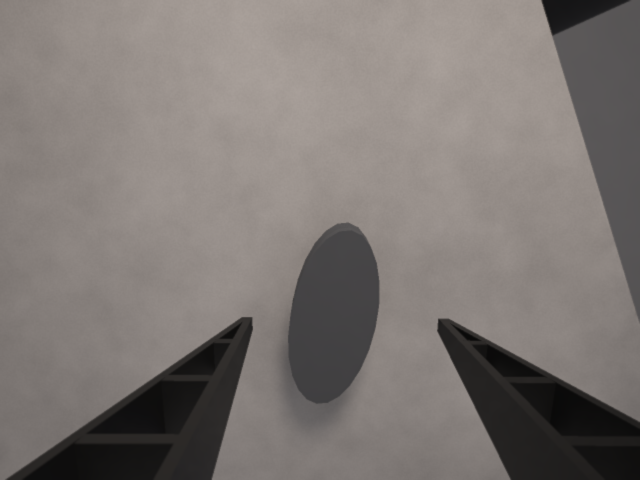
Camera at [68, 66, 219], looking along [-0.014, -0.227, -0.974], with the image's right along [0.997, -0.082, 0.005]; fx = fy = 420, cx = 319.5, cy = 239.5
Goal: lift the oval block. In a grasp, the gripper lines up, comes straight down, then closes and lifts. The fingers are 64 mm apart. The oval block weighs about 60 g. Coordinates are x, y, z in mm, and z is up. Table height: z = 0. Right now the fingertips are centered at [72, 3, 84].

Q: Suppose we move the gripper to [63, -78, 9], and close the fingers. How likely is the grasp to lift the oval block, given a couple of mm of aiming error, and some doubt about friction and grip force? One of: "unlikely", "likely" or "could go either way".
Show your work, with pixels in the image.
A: Open fingertips: [273, 401] and [387, 402]
Their height above the table: 9 mm
Way in: clear.
Between the pads: nothing. They close 4 mm to the side of it.
Answer: unlikely

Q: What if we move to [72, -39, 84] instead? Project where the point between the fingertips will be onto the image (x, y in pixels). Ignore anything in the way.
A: [353, 429]

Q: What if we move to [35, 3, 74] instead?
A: [242, 319]

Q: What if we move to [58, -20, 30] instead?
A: [312, 323]

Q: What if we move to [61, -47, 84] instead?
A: [322, 451]

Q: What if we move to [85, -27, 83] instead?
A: [385, 396]

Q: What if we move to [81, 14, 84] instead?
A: [369, 293]

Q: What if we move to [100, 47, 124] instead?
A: [461, 213]
